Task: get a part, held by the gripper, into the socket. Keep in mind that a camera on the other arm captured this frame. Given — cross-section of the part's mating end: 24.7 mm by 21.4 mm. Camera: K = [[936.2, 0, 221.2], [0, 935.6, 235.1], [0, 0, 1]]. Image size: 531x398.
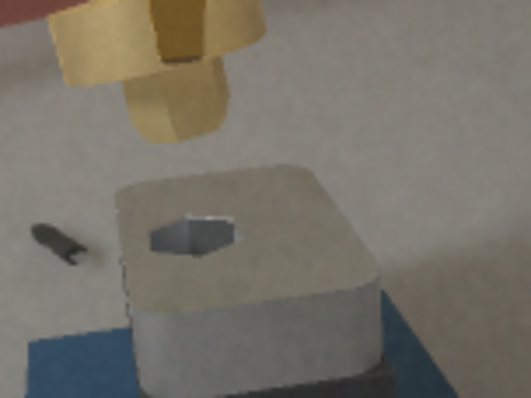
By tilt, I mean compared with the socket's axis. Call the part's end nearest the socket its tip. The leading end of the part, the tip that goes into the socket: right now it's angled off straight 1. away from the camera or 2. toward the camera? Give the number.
2

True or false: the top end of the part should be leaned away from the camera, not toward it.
False

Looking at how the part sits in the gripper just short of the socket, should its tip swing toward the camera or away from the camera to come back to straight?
Its tip should swing 7° away from the camera.

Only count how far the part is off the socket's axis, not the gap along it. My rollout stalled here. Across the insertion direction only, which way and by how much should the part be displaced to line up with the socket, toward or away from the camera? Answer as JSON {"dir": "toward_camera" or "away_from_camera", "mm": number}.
{"dir": "away_from_camera", "mm": 5.2}

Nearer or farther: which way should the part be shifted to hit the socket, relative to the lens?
Farther

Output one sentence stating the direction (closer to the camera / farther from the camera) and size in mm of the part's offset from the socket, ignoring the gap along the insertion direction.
The part is 5.2 mm closer to the camera.

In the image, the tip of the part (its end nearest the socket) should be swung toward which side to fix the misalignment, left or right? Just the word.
left

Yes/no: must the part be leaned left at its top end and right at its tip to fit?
no
